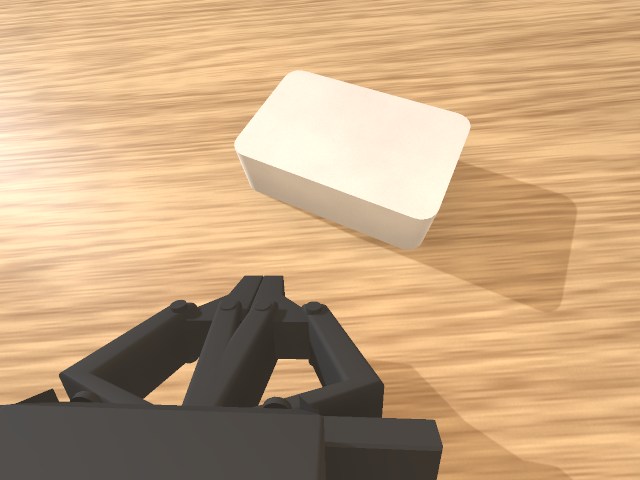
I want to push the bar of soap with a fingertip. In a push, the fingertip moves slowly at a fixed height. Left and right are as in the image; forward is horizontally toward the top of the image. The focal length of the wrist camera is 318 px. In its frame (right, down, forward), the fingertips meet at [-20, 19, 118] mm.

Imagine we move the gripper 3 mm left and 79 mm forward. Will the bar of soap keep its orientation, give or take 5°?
No
